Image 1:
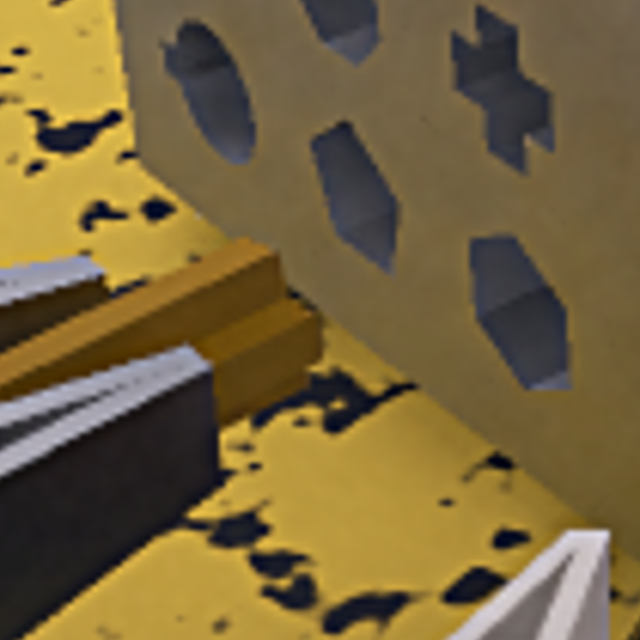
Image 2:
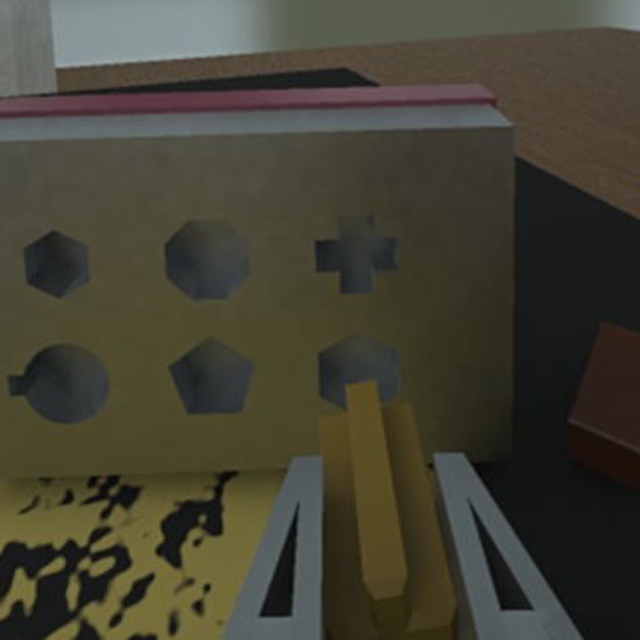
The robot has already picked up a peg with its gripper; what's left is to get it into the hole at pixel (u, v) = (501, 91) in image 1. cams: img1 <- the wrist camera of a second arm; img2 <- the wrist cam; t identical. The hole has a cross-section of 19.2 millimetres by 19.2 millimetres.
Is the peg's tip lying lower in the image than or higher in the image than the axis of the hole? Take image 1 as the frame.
lower
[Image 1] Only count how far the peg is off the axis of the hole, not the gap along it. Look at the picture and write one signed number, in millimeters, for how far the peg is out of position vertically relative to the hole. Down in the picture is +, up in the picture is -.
+12 mm
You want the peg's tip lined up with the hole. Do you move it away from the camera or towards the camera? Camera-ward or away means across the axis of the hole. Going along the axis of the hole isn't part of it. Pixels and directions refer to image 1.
towards
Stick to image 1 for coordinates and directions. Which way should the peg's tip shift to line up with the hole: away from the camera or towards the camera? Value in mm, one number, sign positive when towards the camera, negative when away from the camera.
9
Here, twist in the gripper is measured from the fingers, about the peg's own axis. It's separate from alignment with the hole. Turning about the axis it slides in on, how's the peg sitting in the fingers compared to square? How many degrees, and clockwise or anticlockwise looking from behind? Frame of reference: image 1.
6.5 degrees anticlockwise
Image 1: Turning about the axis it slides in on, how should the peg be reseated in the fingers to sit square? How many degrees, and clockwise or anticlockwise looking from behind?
6.5 degrees clockwise
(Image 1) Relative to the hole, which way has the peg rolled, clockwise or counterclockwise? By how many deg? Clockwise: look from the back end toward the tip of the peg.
counterclockwise, 6.6 deg
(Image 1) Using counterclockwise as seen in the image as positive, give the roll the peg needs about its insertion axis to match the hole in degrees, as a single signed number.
-6.6
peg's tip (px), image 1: (285,307)
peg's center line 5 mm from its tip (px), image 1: (244,327)
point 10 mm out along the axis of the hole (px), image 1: (425,122)
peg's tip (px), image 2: (365,417)
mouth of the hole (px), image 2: (356,255)
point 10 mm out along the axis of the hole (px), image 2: (359,279)
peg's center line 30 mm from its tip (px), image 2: (391,614)
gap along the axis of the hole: 29 mm
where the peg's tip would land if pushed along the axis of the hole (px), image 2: (355,317)
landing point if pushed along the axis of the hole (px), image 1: (508,208)
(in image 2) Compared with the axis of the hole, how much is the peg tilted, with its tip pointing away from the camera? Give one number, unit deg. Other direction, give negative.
-2.6
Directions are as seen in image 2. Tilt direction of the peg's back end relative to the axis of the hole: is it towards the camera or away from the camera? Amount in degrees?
away, 2.6 deg
